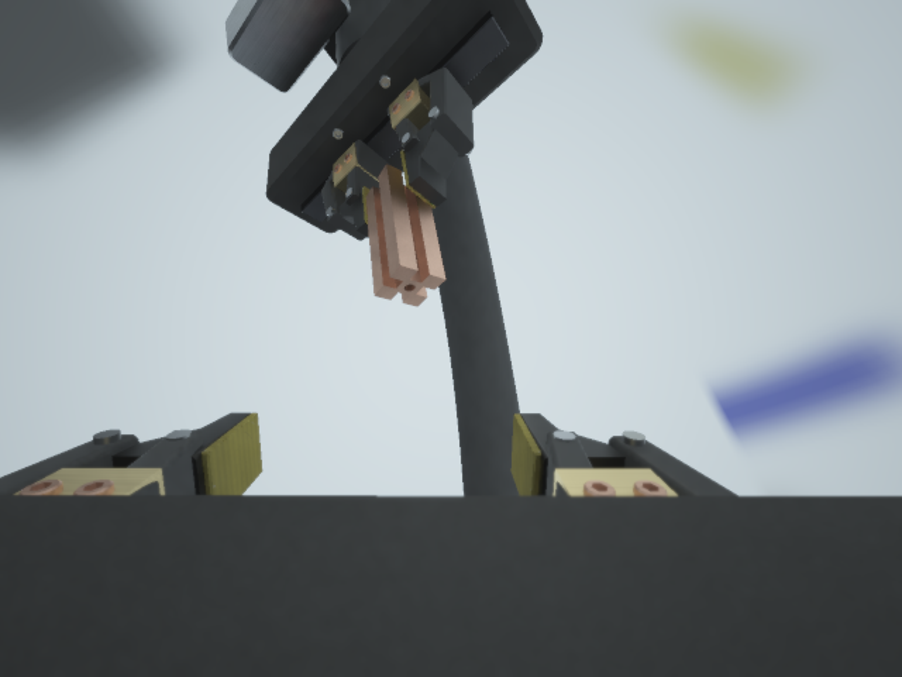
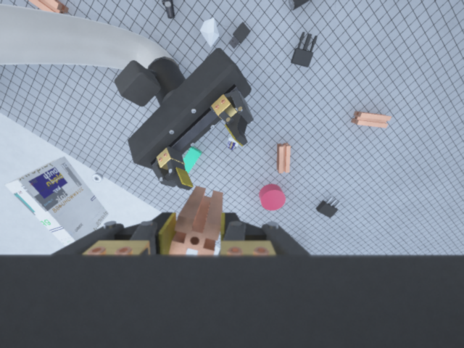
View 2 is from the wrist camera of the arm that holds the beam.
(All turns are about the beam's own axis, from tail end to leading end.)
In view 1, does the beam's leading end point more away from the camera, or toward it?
Toward

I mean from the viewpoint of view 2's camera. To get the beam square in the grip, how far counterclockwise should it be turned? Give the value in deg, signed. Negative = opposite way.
14.6
